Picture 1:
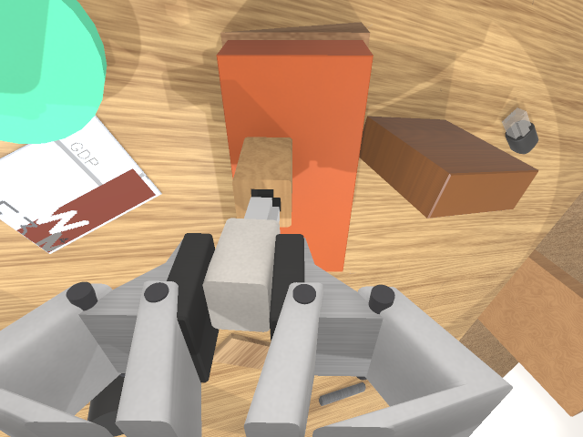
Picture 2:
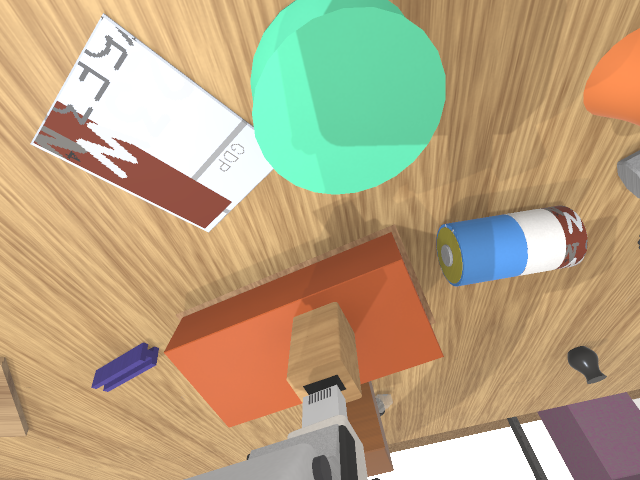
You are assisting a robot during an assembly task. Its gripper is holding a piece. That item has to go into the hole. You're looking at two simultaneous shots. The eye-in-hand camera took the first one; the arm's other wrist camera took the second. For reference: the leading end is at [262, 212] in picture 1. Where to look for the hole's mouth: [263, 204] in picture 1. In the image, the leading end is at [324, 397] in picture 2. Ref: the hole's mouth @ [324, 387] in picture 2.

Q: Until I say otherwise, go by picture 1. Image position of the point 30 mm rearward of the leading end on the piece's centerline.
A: [244, 281]
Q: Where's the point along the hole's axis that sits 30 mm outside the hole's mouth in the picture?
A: [253, 273]
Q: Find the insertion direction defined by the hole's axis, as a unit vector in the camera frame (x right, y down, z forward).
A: [0.02, -0.63, 0.78]
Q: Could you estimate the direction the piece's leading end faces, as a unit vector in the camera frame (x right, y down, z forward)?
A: [0.08, -0.59, 0.81]
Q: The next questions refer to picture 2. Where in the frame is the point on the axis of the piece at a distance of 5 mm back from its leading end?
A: [324, 410]
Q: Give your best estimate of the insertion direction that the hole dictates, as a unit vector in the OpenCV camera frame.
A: [0.00, -0.44, 0.90]
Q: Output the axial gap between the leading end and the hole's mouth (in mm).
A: 3.7 mm
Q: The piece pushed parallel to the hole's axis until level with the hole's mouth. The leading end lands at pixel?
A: [324, 388]
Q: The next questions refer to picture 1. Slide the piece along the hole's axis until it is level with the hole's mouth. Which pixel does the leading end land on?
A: [263, 205]
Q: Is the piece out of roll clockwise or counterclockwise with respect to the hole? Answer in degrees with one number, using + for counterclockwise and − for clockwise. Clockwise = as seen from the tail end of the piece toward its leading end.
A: 0
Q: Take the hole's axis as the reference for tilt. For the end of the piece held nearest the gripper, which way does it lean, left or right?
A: left
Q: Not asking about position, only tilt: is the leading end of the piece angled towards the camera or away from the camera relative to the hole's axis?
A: away
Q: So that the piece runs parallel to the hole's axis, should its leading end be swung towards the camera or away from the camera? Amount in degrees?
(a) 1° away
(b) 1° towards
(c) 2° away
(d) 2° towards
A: d
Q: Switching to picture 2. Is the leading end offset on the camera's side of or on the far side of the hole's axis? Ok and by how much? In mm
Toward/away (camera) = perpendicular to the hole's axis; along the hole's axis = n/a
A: far side, 0.2 mm
